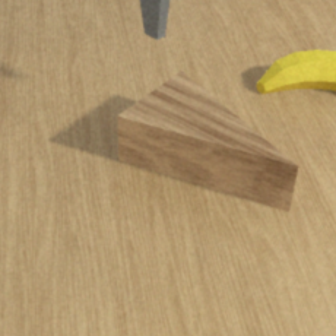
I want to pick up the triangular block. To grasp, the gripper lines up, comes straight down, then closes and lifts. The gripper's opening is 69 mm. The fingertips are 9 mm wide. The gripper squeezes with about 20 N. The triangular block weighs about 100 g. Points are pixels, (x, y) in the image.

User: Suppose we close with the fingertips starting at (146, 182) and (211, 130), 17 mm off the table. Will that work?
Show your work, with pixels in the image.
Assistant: Way in: a finger hits the triangular block at (219, 108).
Answer: No
